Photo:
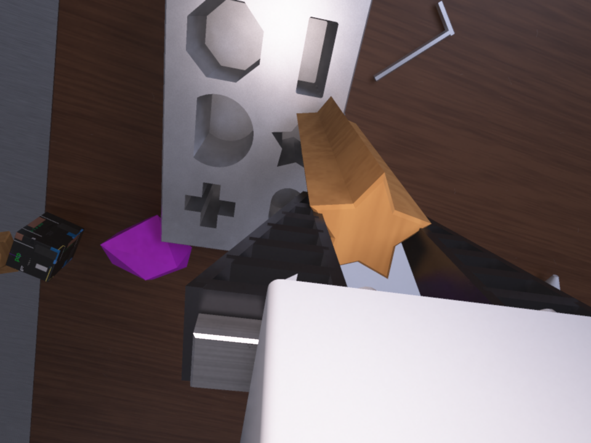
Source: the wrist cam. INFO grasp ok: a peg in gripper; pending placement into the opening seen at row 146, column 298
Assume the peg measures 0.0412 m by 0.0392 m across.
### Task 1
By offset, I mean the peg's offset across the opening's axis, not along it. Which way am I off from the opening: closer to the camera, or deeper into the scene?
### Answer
Closer to the camera.

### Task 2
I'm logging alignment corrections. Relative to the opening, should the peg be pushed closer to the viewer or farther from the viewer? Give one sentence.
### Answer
It should be pushed farther from the viewer.

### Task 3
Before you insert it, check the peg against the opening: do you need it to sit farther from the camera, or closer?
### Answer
Farther

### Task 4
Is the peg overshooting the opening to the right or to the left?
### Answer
right

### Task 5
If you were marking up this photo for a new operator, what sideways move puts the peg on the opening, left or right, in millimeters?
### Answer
Left, 20.3 mm
